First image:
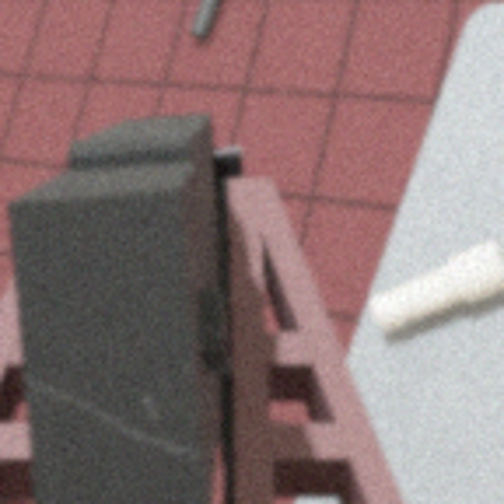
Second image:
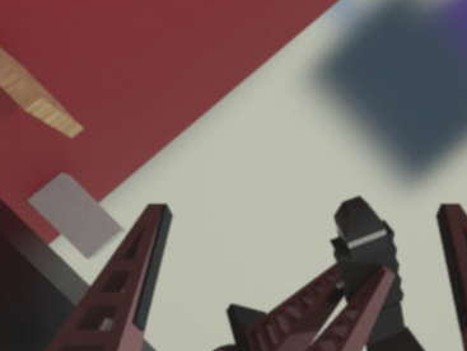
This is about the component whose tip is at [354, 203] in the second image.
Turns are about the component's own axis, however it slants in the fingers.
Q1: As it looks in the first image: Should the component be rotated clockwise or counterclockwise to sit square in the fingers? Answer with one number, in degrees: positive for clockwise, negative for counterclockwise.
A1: 5
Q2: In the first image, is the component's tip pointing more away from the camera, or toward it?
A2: away
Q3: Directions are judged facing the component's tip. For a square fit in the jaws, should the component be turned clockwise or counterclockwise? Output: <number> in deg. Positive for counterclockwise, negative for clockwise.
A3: 5
